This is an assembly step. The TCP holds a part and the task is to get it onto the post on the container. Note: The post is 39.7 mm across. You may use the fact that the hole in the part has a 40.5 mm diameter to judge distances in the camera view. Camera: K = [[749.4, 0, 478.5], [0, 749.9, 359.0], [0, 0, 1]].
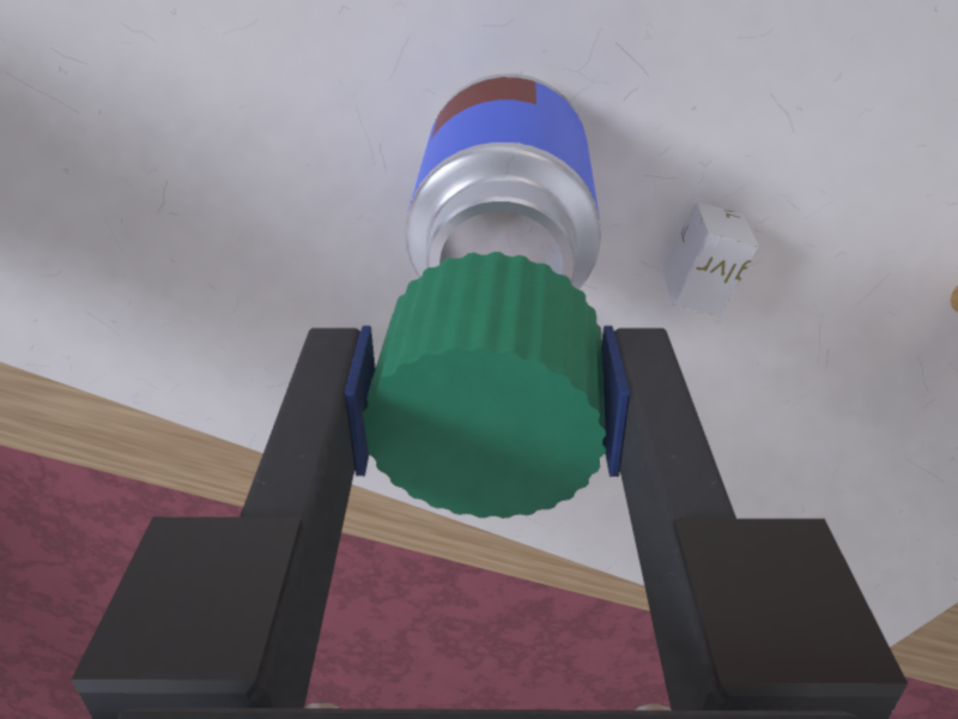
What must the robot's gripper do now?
Tilt the part's back end 2° right and 3° to the near side, pivoting on its leading end. Shift the part 0.5 cm to the far side. Then push it straight on.
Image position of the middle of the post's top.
(500, 267)
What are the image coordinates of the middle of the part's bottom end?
(494, 341)
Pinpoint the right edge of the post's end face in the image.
(572, 271)
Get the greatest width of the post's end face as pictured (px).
144 px
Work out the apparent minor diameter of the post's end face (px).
125 px
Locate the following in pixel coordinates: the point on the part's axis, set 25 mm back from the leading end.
(484, 423)
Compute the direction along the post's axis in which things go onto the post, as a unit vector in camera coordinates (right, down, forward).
[0.05, -0.61, 0.79]
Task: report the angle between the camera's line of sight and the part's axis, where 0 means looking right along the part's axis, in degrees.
40°
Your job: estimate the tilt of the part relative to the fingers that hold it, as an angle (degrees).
8°
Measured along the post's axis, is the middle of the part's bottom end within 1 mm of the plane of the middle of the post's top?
no
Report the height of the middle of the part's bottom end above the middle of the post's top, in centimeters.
4.0 cm
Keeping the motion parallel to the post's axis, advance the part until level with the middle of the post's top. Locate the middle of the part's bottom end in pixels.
(500, 251)
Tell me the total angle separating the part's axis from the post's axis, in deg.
4°
